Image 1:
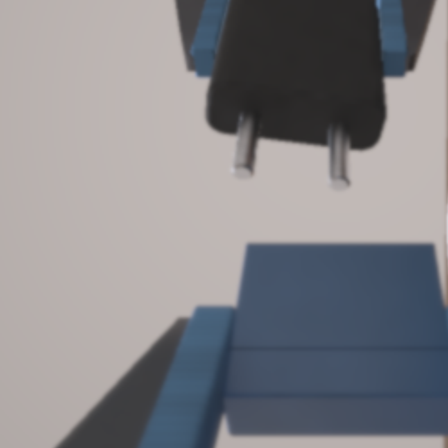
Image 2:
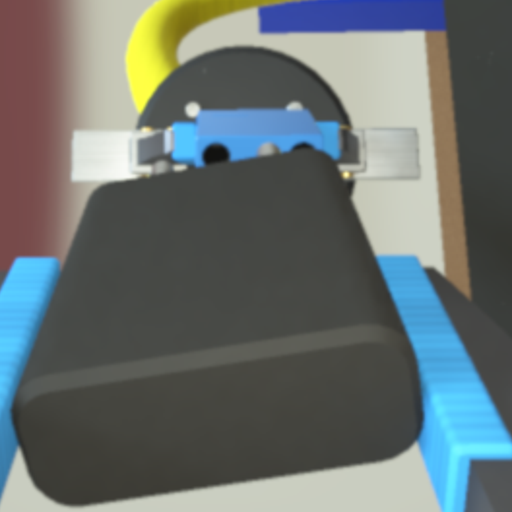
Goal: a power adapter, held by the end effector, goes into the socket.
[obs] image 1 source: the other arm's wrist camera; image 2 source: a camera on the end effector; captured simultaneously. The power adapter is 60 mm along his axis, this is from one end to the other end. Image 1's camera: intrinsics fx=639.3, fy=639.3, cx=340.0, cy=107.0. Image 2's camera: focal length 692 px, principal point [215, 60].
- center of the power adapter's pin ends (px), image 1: [291, 179]
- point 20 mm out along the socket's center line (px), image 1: [340, 175]
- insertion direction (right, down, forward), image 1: [0.00, 0.57, -0.82]
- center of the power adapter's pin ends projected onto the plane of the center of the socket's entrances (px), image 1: [280, 294]

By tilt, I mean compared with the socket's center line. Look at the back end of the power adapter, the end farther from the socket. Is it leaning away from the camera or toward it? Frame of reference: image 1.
Toward it

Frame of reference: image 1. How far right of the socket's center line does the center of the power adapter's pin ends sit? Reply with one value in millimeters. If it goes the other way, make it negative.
-9.1
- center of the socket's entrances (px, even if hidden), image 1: [340, 261]
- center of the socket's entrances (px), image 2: [259, 156]

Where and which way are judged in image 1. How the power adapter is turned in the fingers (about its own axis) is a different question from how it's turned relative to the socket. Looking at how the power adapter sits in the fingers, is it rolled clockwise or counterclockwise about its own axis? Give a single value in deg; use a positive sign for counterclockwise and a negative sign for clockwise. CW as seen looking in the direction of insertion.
10.1
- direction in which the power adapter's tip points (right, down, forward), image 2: [0.00, -0.27, 0.96]
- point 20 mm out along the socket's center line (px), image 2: [266, 187]
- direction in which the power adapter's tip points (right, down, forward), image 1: [0.00, 0.66, -0.75]
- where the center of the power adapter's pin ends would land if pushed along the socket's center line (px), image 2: [215, 122]

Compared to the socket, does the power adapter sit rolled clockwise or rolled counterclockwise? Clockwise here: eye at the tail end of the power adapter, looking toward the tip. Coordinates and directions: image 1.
counterclockwise

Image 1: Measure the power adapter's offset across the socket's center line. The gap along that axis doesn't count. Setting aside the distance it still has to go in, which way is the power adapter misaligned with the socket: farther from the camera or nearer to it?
Farther
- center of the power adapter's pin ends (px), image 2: [215, 162]
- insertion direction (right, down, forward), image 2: [0.00, -0.16, 0.99]
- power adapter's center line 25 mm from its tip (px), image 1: [297, 96]
